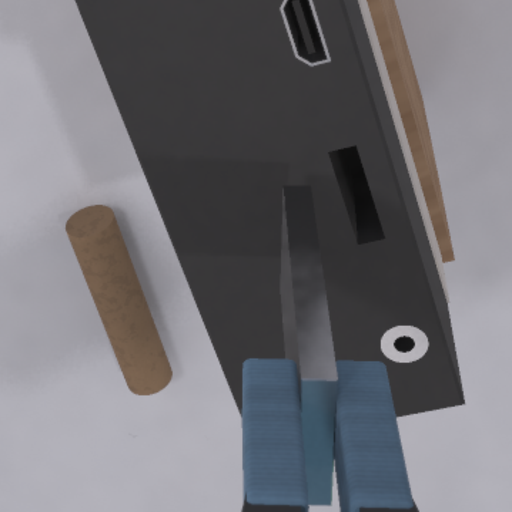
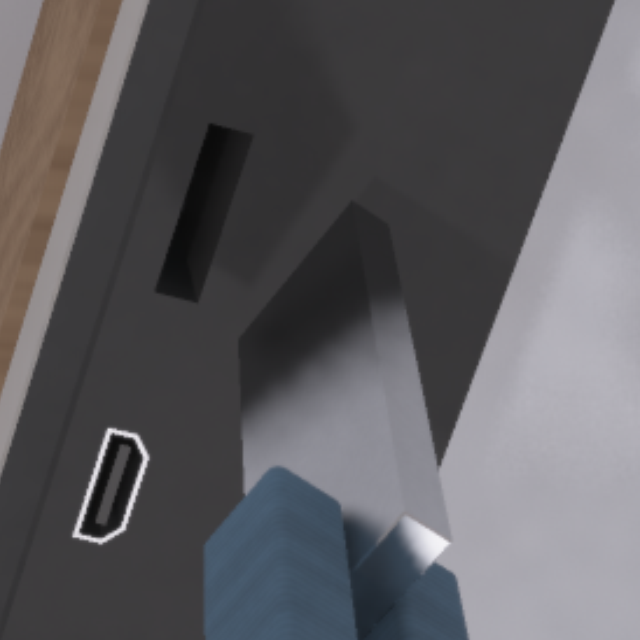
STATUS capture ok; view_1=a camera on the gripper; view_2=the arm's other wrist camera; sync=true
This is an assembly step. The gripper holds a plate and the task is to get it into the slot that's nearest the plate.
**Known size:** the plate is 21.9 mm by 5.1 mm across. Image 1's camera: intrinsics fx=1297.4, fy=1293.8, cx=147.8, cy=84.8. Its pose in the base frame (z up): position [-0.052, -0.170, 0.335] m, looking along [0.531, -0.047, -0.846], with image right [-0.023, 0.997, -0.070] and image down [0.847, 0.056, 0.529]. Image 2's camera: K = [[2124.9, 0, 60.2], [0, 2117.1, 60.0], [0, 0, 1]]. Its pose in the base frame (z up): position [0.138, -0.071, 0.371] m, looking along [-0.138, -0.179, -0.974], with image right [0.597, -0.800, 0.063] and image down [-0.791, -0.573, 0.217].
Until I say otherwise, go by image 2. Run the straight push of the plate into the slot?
Not yet. Swing the plate's rear end 7° right and 2° to the near side, pivoting on its tip. Turn it 18° counterclockwise, as seen from its rear end. Move the plate 0.94 cm left and 0.79 cm to the near side. Then guide it straight in.
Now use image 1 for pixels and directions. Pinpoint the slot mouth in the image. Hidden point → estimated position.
(357, 196)
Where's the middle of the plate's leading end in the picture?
(295, 237)
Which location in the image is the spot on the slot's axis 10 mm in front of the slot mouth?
(359, 224)
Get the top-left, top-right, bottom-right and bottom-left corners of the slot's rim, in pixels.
(327, 152), (356, 145), (385, 238), (358, 245)
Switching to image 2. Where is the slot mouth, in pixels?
(203, 214)
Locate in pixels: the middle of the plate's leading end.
(312, 281)
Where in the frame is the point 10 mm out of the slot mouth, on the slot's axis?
(212, 245)
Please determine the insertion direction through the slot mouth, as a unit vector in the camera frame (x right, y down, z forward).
[-0.04, -0.29, 0.96]
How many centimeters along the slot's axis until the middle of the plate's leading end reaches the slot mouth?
1.08 cm
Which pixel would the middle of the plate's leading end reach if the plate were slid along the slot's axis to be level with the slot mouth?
(298, 246)
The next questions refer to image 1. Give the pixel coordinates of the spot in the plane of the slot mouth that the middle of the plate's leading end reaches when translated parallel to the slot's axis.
(295, 206)
